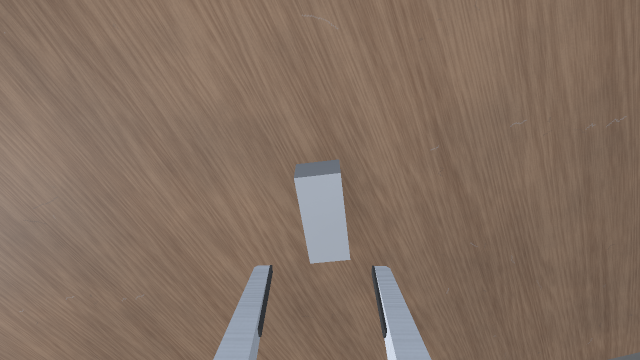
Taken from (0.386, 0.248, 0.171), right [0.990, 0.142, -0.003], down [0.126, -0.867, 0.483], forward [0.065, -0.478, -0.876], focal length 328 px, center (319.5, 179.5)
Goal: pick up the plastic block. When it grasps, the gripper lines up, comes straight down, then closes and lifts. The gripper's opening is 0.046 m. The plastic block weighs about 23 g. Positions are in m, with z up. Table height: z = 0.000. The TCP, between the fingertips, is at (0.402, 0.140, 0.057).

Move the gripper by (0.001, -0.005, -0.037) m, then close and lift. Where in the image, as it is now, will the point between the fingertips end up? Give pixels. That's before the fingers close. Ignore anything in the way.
(323, 229)

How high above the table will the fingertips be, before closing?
0.021 m

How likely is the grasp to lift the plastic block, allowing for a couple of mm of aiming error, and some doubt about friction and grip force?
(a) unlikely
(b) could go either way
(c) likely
a
